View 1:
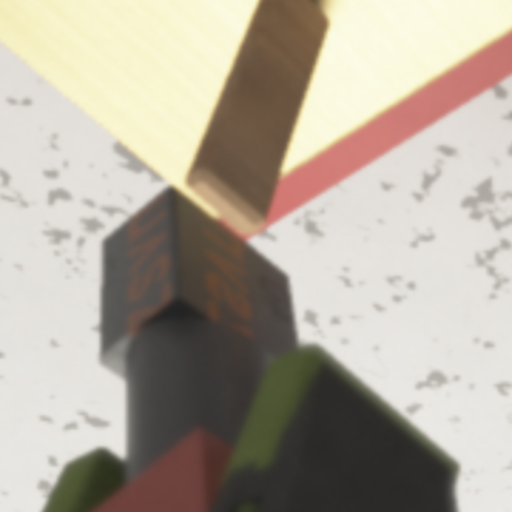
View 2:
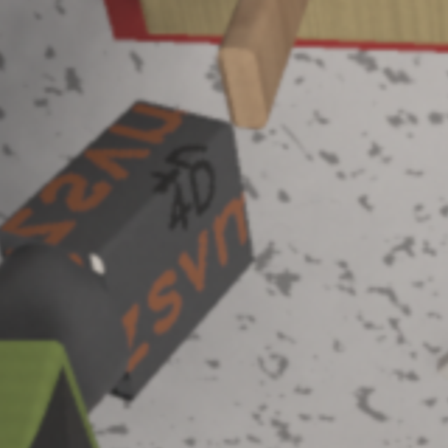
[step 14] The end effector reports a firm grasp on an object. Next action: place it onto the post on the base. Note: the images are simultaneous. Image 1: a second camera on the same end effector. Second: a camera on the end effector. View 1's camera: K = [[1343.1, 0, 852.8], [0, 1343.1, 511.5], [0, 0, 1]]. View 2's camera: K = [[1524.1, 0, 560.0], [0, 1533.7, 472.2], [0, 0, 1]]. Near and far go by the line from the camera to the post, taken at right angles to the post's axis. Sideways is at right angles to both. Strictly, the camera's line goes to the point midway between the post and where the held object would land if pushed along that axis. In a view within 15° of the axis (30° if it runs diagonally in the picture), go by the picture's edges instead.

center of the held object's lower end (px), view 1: (198, 259)
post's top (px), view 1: (223, 207)
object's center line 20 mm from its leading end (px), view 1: (206, 364)
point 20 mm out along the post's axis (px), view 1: (181, 320)
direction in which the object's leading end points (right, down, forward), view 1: [-0.36, -0.65, 0.67]
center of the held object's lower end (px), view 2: (198, 182)
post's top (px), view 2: (240, 95)
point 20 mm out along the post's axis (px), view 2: (193, 224)
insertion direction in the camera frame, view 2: [0.08, -0.76, 0.65]
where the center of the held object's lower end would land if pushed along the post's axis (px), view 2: (226, 106)
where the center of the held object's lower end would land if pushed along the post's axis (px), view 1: (223, 193)

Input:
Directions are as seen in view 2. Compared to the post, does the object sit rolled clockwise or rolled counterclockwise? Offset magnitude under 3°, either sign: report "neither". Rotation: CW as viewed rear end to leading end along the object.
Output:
neither

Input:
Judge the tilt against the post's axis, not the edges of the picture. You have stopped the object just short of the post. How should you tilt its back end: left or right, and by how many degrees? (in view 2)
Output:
Right, 17°

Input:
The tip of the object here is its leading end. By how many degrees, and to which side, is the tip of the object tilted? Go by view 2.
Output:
17° to the right

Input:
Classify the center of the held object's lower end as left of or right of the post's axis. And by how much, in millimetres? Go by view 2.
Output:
0.9 mm left

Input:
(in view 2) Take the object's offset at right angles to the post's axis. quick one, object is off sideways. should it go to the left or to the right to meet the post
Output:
to the right

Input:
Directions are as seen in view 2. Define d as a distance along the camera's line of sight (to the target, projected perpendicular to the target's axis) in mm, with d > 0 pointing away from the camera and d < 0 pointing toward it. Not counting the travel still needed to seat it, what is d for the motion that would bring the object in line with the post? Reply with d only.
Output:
-2.0
